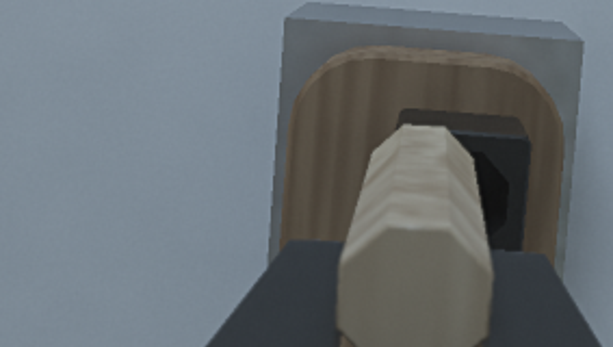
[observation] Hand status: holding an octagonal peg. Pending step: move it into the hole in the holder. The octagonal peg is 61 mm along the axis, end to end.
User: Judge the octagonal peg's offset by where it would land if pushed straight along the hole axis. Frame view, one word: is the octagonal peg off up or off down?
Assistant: up

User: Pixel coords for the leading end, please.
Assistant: (421, 175)

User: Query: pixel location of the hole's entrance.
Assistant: (458, 199)

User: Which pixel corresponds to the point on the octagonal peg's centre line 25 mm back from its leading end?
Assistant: (419, 214)

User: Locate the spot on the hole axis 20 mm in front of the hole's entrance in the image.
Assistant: (461, 231)

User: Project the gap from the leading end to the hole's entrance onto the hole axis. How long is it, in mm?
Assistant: Unclear when looking along the axis: roughly 0 to 16 mm. A side view would help.

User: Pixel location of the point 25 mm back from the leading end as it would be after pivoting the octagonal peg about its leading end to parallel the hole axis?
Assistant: (419, 214)

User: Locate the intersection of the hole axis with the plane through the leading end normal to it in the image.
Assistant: (459, 211)
